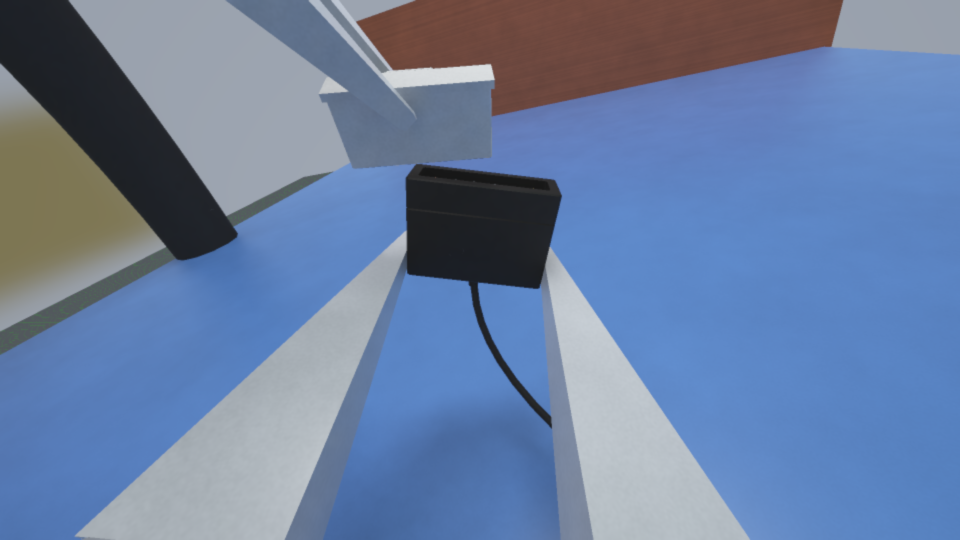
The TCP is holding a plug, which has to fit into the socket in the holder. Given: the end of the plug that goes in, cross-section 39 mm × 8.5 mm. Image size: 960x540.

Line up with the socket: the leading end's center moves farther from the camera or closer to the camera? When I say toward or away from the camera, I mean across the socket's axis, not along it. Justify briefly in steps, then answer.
Leading end at [423, 155], socket at [485, 178]
Gap along the axis ≈ 5.8 mm
Pushed straight in, it lands at [422, 175]
Its miss has a component of 2.1 px closer to the camera
Scale that way ≈ 1.06 px/mm
Offset = 2.1 / 1.06 = 2.0 mm
Answer: farther

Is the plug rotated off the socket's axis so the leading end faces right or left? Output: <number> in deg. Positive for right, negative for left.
+9

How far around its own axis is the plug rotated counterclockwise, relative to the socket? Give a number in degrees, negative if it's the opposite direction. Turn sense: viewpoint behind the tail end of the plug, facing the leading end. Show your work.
Across its leading end, its midline runs from [354, 160] to [491, 149]
Matched to the socket, that would run from [356, 155] to [491, 154]
So it's rolled about 8° counterclockwise
Answer: +8

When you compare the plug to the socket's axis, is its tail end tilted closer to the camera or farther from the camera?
closer

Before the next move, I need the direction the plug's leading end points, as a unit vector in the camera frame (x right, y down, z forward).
[0.04, 0.62, 0.78]

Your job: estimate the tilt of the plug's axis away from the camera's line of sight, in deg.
58
